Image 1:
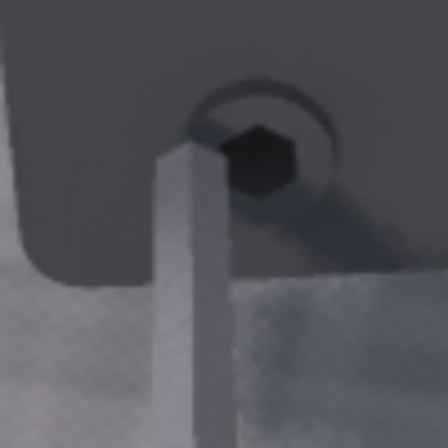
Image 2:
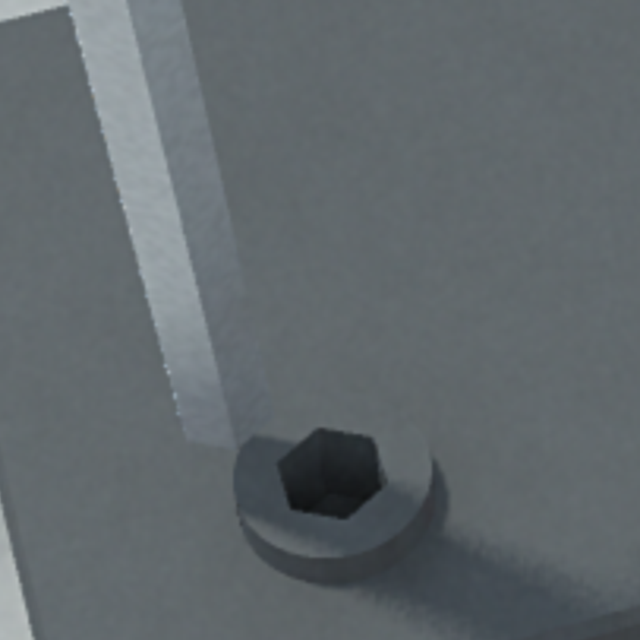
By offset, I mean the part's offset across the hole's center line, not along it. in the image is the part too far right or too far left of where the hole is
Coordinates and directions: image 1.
too far left

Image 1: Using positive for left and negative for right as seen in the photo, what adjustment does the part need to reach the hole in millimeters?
-5.1 mm

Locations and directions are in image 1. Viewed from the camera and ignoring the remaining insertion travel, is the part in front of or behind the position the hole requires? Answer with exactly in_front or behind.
in_front

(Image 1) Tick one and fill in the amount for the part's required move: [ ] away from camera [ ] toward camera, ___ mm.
Away from camera, 2.5 mm
